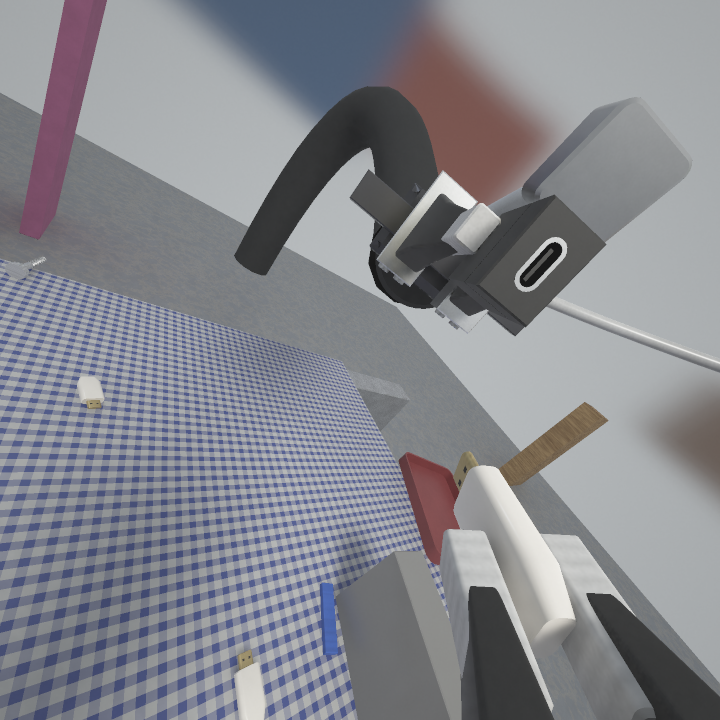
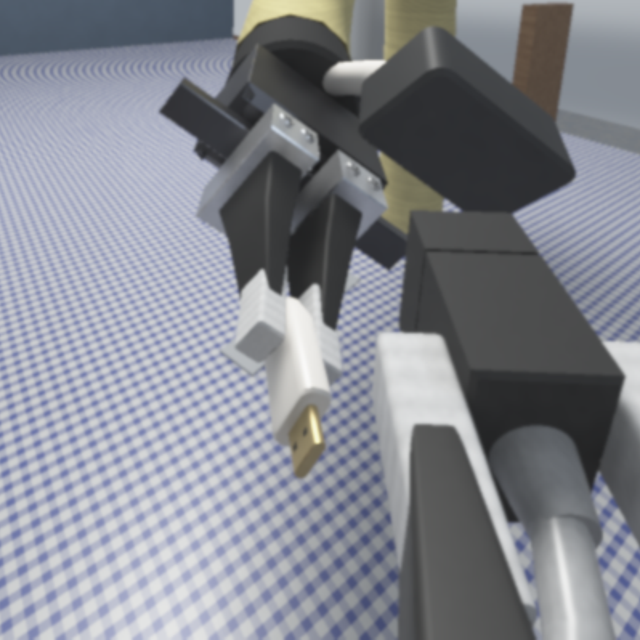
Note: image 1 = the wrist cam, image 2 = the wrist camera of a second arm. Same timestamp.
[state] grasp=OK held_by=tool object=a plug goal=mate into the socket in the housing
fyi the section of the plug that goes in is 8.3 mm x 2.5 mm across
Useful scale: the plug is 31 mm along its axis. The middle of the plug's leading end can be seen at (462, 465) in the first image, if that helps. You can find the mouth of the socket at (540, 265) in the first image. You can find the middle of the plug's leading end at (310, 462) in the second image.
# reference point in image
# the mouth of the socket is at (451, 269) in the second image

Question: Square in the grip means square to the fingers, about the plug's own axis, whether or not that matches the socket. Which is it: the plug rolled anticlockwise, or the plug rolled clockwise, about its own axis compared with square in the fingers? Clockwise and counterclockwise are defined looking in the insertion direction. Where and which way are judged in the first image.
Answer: Clockwise

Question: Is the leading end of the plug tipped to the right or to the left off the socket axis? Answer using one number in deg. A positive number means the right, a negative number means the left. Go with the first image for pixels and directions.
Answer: -6

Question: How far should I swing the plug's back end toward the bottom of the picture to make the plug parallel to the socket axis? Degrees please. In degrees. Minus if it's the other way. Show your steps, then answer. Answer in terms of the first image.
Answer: Leading end at (462, 465)
30 mm back along its center line: (544, 628)
If it were straight, that would be at (523, 612)
The difference has a component of 17.7 px toward the bottom of the picture
At about 5.49 px/mm, that's 17.7 / 5.49 = 3.2 mm
Its back end leans asin(3.2 / 30) = 6° that way, so its leading end points toward the top of the picture
Final answer: -6

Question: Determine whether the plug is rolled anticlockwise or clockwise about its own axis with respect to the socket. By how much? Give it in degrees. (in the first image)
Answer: 27° anticlockwise

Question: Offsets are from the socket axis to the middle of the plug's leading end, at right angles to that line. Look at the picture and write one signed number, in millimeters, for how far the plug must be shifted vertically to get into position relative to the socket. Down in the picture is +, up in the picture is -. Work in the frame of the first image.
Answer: -42.2 mm
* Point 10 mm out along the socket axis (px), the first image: (574, 266)
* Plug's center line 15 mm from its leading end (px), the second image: (295, 379)
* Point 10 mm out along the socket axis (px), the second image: (432, 224)
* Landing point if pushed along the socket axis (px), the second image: (310, 465)
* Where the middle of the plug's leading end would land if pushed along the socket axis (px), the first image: (461, 463)
